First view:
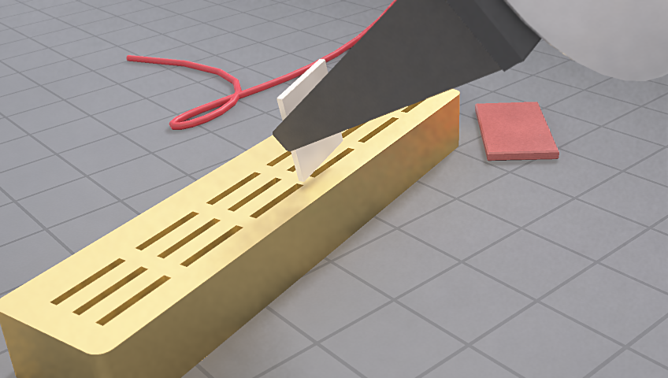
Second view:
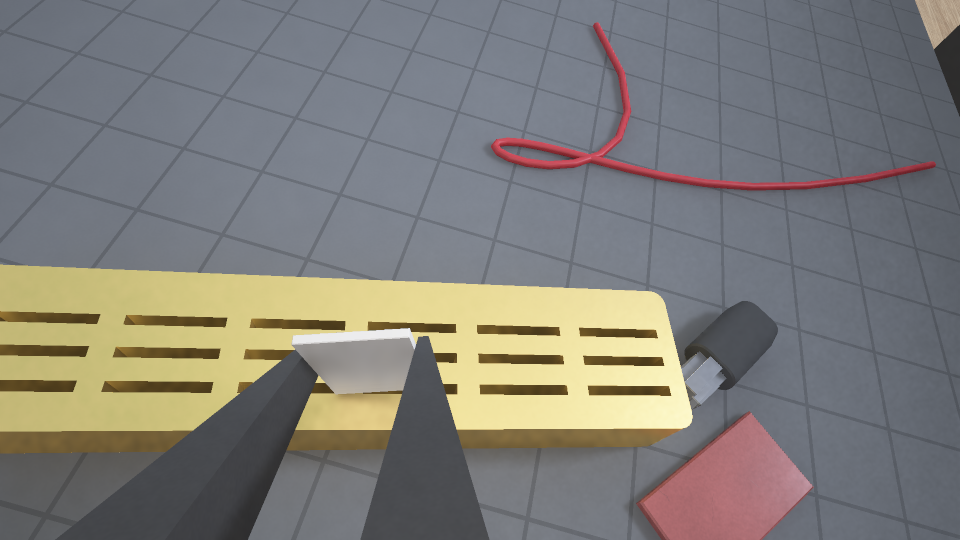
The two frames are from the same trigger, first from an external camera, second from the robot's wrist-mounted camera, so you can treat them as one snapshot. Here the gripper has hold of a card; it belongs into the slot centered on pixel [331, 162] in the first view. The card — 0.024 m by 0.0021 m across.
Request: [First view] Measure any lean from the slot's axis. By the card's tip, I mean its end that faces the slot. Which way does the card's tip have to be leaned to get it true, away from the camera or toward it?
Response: Toward
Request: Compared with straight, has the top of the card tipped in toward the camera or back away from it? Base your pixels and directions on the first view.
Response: It has tipped 9.3 degrees in toward the camera.
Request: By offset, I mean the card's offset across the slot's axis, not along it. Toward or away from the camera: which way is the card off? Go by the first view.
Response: Toward the camera
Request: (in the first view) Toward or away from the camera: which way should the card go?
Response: Away from the camera
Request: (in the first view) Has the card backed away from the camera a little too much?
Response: No
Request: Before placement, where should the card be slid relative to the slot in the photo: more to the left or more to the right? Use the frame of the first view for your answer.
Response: It should be slid more to the right.
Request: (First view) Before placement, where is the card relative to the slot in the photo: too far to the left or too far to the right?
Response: It's too far to the left.
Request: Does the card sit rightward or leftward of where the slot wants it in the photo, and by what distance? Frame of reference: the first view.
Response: Leftward, 3 mm
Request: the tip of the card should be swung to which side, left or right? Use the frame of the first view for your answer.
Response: left
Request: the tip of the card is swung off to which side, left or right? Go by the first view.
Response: right
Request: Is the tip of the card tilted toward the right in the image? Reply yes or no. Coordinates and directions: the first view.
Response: yes
